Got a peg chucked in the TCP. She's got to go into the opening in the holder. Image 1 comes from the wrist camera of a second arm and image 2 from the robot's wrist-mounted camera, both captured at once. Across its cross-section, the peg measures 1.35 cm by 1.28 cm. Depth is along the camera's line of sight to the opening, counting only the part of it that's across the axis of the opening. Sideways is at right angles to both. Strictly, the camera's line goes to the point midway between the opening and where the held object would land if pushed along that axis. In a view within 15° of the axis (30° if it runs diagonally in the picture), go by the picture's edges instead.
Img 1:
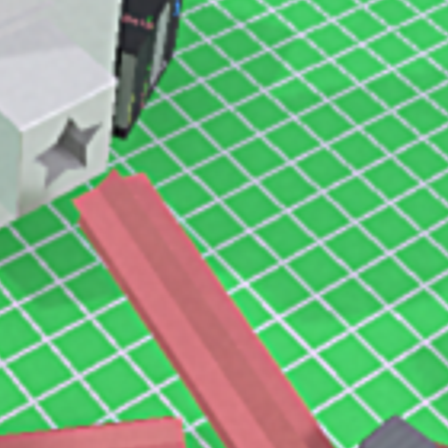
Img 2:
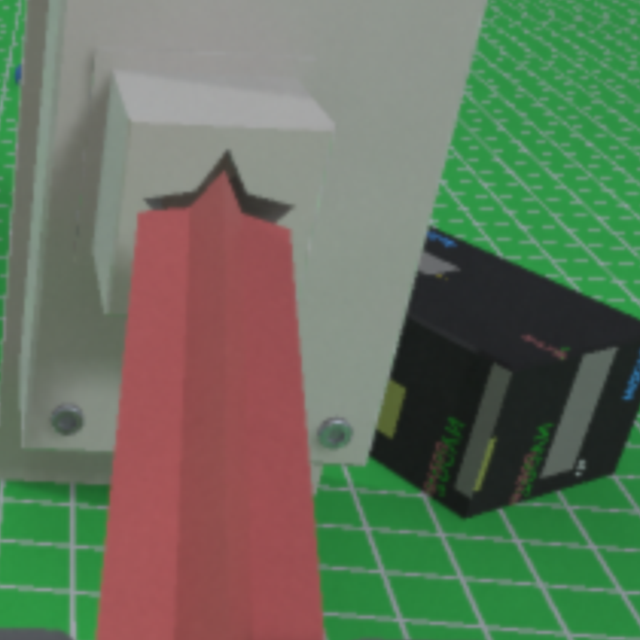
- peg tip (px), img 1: (105, 194)
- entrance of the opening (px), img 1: (67, 151)
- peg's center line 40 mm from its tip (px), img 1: (243, 397)
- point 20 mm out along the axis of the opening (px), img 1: (145, 224)
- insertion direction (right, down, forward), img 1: [-0.63, -0.65, 0.42]
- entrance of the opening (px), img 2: (215, 226)
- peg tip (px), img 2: (209, 241)
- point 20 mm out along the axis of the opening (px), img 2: (250, 307)
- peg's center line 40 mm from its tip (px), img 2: (205, 553)
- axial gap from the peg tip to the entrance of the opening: 13.4 mm
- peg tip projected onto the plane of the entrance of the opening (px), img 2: (189, 192)
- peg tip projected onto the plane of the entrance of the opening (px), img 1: (53, 145)
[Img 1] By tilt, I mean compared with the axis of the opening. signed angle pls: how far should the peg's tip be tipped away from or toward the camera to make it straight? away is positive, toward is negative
+4°
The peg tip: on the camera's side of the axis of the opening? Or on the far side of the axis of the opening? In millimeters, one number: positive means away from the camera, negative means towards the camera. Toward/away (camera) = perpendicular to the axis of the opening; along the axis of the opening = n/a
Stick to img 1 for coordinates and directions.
-4.5
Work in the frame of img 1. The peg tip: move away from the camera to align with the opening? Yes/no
yes
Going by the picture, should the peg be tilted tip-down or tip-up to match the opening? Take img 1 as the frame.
tip-down
